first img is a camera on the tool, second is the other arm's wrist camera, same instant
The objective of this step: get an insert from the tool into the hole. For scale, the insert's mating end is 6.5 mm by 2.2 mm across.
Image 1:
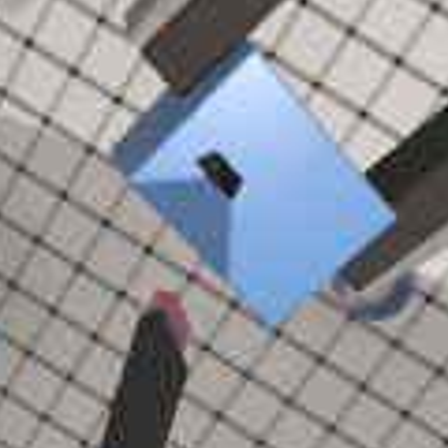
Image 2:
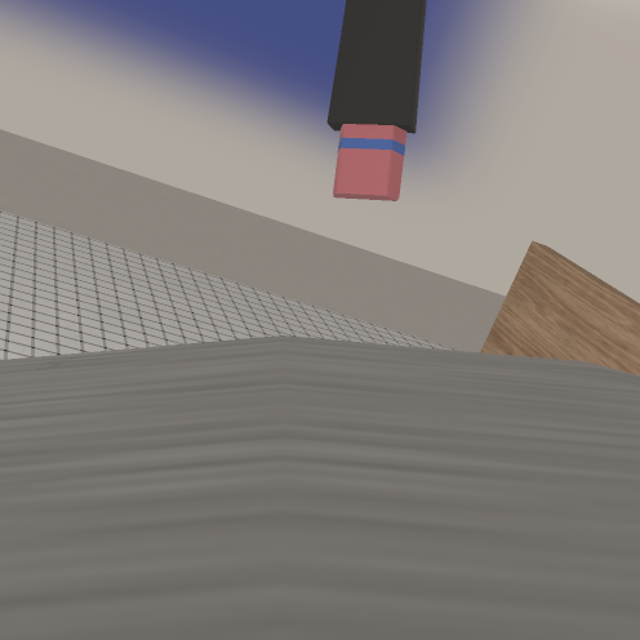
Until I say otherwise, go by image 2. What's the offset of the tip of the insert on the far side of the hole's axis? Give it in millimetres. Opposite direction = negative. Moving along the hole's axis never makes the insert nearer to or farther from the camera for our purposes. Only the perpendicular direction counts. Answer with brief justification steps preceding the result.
Image 2: tip at (363, 196), hole at (358, 483)
Image 1: tip at (174, 311), hole at (221, 173)
Let g be the gap along the axis, d the offset away from image 2's camera, and s the offset to the right in image 2
s ≈ -0.1 mm
In image 2 it looks 26.7 mm out along the axis: 0.91 g + 0.42 d = 26.7
In image 1 it looks -12.9 mm across the axis (right is positive): -1.0 d + 0.03 s = -12.9
Solving: g = 23.4 mm, d = 12.9 mm
Final answer: 12.9

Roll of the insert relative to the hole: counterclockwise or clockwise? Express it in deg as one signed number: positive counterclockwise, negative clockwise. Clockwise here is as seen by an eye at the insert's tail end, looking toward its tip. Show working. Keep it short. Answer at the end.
Across its tip, its midline runs from (330, 195) to (396, 198)
Matched to the hole, that would run from (329, 192) to (396, 201)
So it's rolled about 20° clockwise
Final answer: -20

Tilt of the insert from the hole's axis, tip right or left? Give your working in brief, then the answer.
Tip at (363, 196)
10 mm back along its center line: (375, 93)
If it were straight, that would be at (365, 87)
The difference has a component of 10.3 px right
At about 10.77 px/mm, that's 10.3 / 10.77 = 1.0 mm
Its tail end leans asin(1.0 / 10) = 6° that way, so its tip points left
Final answer: left

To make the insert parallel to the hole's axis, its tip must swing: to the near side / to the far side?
far side
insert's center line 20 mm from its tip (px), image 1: (142, 415)
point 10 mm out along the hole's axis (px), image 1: (240, 196)
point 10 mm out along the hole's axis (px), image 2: (360, 376)
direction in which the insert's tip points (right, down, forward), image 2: [-0.12, 0.99, -0.07]
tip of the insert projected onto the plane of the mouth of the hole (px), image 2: (357, 429)
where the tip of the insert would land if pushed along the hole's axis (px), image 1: (141, 243)

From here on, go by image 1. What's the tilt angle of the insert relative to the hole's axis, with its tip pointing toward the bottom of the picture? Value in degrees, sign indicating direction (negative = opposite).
-9

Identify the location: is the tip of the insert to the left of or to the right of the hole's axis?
left

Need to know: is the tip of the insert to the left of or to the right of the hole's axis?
left

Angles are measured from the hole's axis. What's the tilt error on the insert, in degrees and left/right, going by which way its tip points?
18° right
